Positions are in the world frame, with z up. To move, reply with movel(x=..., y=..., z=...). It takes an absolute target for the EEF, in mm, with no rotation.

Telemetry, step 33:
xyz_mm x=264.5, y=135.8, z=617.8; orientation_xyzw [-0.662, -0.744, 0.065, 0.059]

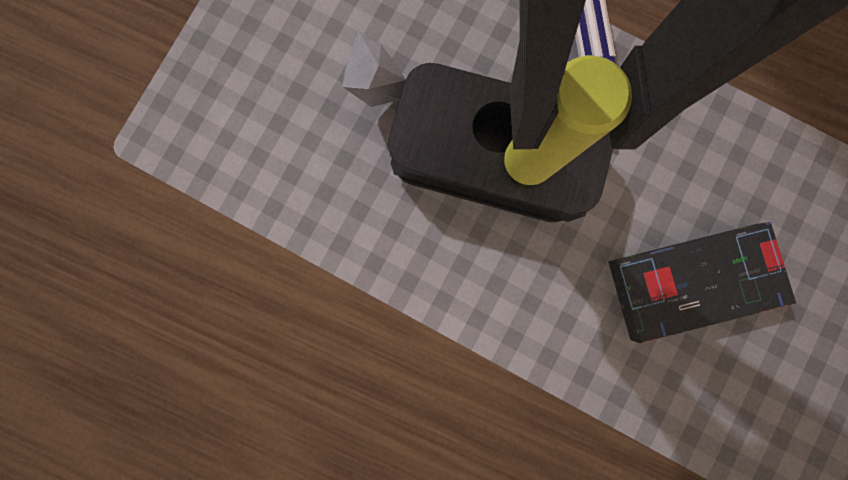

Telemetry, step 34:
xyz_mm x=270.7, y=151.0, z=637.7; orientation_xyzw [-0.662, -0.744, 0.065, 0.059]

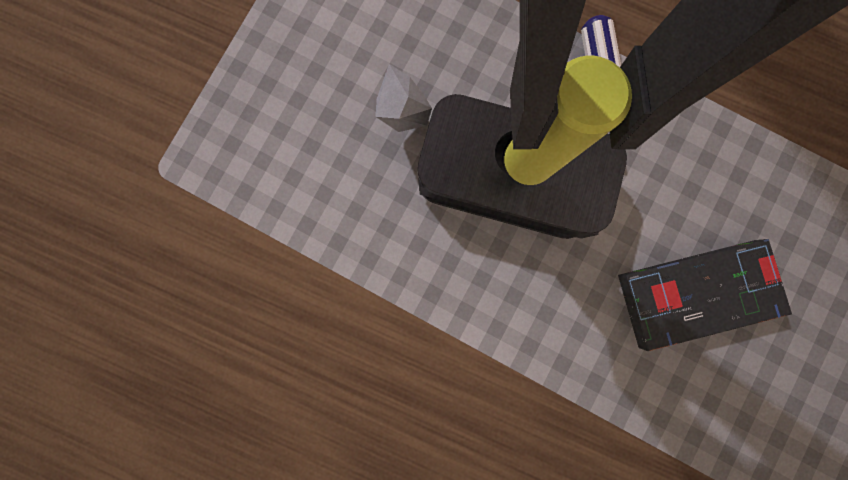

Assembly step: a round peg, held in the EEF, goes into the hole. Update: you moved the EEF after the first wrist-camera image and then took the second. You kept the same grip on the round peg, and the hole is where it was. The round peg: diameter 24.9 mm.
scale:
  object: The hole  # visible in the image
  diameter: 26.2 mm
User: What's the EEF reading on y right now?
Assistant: 151.0
